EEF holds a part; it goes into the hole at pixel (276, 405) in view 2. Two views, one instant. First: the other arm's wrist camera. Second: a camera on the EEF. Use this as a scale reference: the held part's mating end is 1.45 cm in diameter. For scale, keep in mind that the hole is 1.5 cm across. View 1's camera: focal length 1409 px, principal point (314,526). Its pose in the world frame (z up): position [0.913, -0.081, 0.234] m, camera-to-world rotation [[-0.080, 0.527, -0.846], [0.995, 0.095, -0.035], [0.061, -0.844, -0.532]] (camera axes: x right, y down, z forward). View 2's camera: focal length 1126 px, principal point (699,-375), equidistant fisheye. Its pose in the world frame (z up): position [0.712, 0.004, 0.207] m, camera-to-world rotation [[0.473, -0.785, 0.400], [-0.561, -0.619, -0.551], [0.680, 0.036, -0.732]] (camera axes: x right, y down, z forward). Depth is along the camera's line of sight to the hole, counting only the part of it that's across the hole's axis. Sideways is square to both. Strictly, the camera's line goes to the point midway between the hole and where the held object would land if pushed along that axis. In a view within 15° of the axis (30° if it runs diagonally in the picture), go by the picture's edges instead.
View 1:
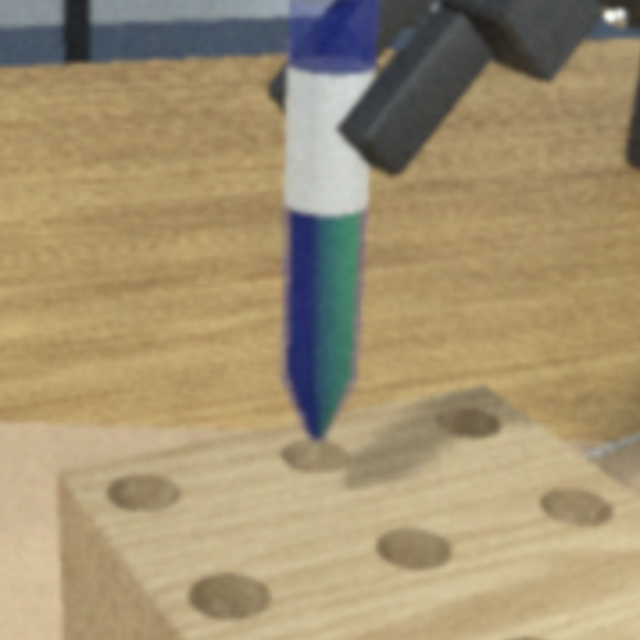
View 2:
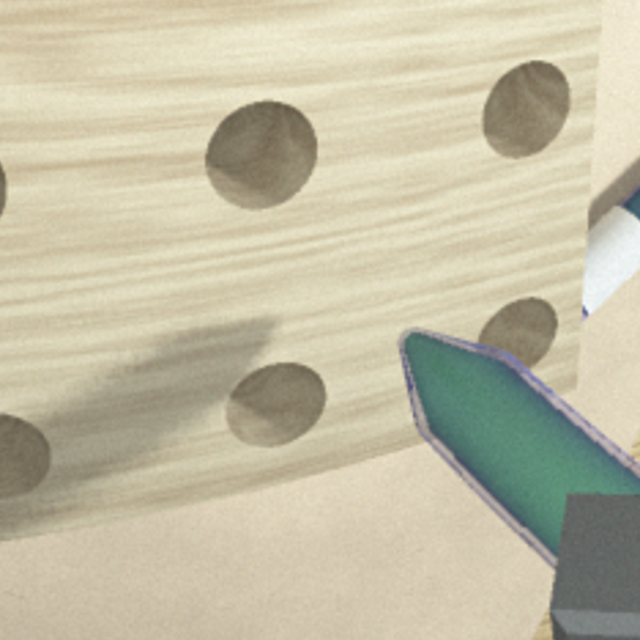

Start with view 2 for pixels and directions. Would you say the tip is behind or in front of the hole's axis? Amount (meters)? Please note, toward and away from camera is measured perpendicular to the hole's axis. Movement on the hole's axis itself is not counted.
0.0111 m in front
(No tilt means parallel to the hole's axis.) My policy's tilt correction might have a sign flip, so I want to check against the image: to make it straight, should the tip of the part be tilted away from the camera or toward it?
The tip should be tilted away from the camera.
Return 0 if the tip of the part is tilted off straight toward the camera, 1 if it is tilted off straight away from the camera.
0
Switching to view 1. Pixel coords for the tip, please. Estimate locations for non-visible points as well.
(316,439)
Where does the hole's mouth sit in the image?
(315,455)
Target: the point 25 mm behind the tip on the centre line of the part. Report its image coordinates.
(321,318)
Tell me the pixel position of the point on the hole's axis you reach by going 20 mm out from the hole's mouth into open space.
(321,371)
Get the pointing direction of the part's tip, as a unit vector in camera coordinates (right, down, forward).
[-0.03, 0.86, 0.50]
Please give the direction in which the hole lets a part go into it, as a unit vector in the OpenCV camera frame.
[-0.06, 0.84, 0.53]
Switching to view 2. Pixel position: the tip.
(410,338)
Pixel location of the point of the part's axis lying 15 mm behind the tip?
(478,407)
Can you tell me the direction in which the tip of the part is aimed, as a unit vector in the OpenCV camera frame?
[-0.68, -0.08, 0.73]
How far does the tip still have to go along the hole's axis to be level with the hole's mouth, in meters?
0.0164 m
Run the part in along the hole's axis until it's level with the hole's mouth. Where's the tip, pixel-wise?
(348,275)
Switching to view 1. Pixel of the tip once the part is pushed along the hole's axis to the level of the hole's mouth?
(311,510)
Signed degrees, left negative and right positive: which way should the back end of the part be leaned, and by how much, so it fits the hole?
+2°
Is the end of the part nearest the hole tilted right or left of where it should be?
right
